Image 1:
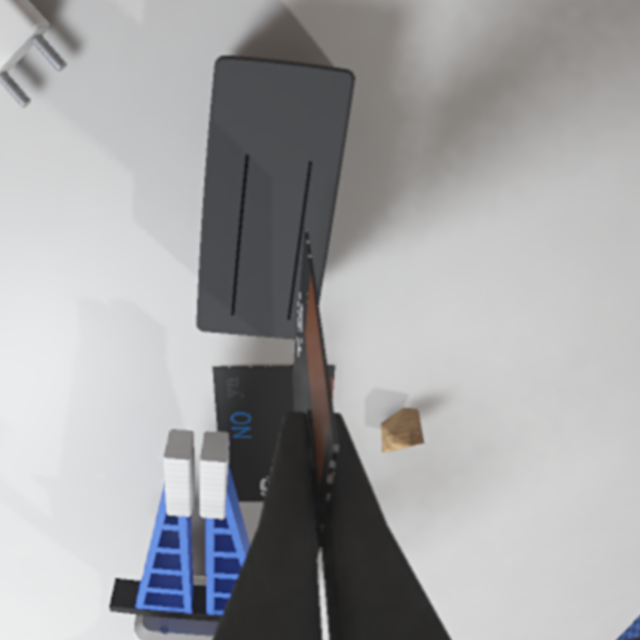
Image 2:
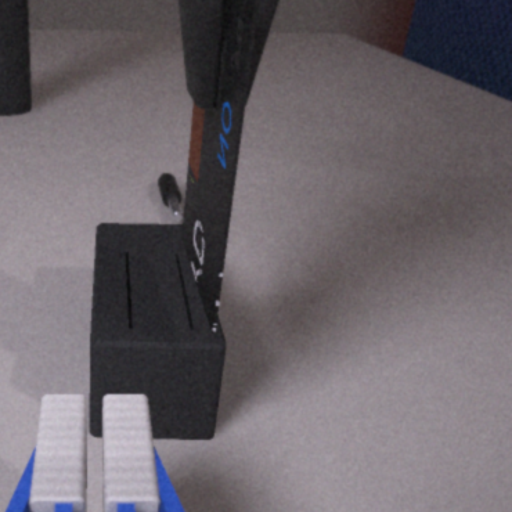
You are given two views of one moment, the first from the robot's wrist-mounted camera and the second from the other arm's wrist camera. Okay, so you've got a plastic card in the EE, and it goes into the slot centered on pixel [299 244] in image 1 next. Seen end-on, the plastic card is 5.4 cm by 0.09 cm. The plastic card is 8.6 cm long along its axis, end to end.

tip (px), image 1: (299, 307)
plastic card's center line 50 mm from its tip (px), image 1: (308, 417)
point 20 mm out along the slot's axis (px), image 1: (303, 268)
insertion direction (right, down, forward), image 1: [-0.05, -0.52, 0.85]
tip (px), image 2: (196, 281)
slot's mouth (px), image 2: (183, 287)
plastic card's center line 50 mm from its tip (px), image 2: (212, 125)
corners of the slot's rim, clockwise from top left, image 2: (174, 254), (178, 254), (193, 328), (189, 328)
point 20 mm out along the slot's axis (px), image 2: (188, 234)
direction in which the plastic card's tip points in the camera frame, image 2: [0.00, 0.83, 0.55]
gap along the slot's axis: 11.5 mm
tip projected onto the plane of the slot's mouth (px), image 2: (193, 312)
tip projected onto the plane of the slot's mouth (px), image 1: (297, 292)
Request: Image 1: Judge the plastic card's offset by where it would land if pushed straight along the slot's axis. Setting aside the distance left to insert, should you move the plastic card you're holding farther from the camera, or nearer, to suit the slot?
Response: Nearer
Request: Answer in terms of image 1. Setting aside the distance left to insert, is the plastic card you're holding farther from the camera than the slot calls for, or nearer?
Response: Farther
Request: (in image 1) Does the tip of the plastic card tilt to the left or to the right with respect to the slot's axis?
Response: right
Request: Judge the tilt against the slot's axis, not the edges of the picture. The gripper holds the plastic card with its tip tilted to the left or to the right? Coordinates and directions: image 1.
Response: The tip is tilted to the right.
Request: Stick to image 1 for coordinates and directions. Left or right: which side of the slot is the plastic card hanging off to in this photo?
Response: left
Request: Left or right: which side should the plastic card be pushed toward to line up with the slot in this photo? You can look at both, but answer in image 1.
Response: right
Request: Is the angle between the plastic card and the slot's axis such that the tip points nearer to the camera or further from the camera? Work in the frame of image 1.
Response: nearer
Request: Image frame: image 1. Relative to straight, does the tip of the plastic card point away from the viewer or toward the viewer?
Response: toward
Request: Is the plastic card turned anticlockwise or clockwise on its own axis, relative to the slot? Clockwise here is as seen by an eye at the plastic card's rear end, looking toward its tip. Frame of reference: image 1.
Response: anticlockwise
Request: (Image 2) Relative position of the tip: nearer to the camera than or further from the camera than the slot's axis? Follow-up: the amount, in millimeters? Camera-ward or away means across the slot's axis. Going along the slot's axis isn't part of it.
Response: nearer, 16.2 mm
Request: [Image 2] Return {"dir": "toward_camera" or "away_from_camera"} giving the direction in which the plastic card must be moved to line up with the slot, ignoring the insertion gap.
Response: {"dir": "away_from_camera"}
